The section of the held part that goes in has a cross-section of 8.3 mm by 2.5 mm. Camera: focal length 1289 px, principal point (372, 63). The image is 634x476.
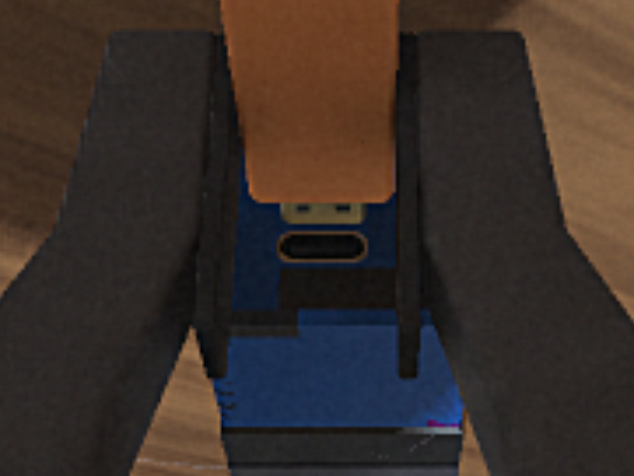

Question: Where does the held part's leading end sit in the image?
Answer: (324, 213)
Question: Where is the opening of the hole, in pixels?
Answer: (322, 247)
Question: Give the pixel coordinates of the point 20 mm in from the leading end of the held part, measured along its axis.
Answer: (317, 97)
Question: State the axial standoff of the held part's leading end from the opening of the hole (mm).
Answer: 8 mm
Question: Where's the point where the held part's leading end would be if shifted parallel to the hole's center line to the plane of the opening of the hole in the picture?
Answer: (326, 253)
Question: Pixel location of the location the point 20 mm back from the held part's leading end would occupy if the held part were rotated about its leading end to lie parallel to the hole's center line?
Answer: (317, 97)
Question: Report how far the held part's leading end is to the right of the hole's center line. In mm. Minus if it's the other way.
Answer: 0
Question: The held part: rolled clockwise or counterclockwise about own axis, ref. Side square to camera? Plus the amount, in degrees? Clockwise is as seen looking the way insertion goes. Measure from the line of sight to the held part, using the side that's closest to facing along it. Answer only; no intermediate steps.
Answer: clockwise, 4°
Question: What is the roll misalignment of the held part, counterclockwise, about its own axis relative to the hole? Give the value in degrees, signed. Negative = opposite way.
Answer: 0
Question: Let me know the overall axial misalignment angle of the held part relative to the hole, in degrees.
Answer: 0°
